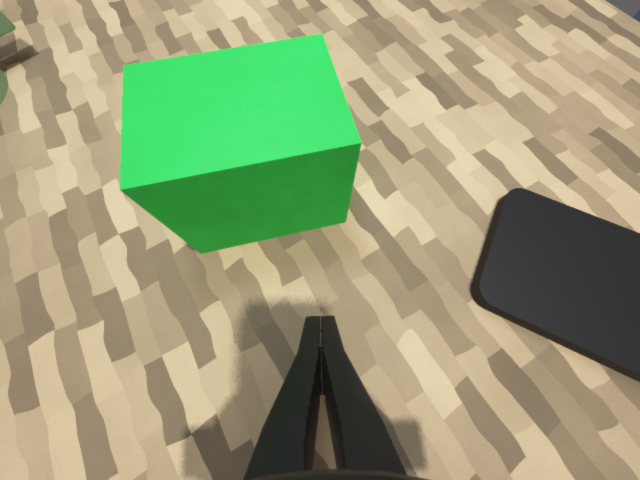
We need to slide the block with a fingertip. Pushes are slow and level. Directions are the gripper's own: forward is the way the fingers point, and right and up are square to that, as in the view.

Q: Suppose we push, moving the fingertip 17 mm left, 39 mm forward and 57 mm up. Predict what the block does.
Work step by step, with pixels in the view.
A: The push goes from (320, 337) to (283, 201).
In the view, it goes mostly up.
The center of mass is at (253, 157). Projected to the push's height, it's at (262, 182).
The push's line passes right of the center of mass.
Pushing up, right of the center of mass, turns it counterclockwise.
Answer: It slides, and turns counterclockwise by about 10° (seen from above).

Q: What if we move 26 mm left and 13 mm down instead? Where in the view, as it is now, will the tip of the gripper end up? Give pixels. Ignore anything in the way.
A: (264, 365)

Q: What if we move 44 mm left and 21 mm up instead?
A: (215, 295)

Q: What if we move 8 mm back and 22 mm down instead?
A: (322, 393)
